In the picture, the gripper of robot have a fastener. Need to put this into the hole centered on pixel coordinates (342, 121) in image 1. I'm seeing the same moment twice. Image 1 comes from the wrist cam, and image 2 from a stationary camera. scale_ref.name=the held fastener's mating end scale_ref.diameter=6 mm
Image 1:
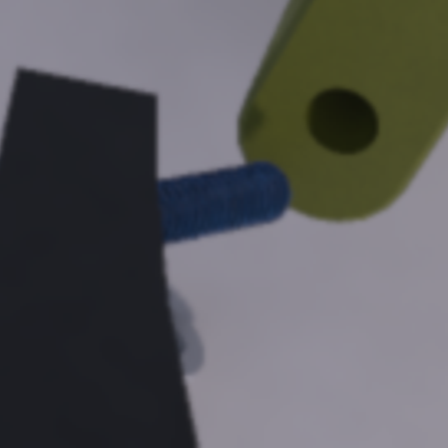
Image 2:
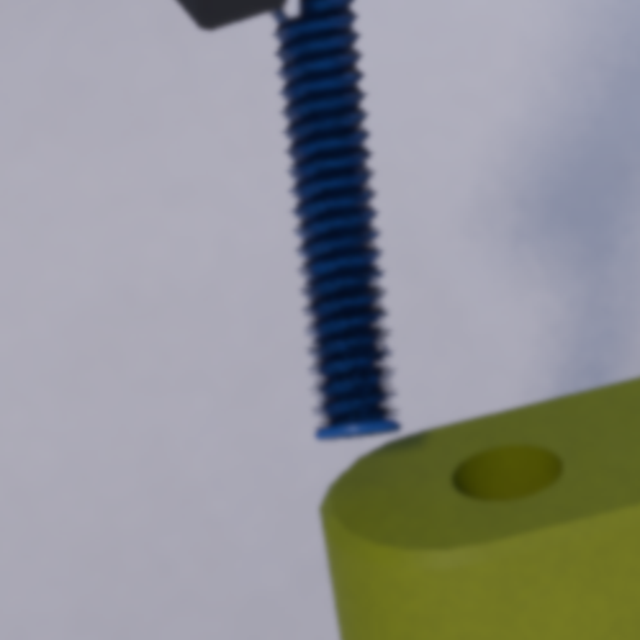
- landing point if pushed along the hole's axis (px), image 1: (275,170)
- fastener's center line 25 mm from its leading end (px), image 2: (319,59)
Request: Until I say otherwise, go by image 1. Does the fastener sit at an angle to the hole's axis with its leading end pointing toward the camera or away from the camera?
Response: away
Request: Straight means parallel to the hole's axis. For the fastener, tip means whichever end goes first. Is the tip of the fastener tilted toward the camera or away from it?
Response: away
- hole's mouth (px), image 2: (507,472)
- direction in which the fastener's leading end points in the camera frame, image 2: [0.11, 0.98, -0.13]
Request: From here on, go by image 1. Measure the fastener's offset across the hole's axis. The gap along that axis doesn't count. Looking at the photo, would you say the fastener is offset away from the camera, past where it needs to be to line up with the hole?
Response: Yes
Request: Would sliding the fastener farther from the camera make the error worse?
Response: Yes
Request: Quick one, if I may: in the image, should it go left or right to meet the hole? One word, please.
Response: right
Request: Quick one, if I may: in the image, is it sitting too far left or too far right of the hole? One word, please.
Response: left
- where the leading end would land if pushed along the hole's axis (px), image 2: (366,485)
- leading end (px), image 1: (267,191)
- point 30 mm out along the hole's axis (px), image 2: (449,57)
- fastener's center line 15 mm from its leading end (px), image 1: (175,209)
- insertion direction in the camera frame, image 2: [0.11, 0.91, 0.41]
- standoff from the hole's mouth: 3.7 mm
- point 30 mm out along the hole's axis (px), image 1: (278,312)
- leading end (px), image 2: (358,435)
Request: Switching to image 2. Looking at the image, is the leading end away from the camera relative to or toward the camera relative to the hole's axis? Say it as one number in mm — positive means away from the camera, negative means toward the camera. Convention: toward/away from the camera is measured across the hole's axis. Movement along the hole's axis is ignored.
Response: 1.2
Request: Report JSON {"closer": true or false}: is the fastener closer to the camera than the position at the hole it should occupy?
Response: {"closer": false}
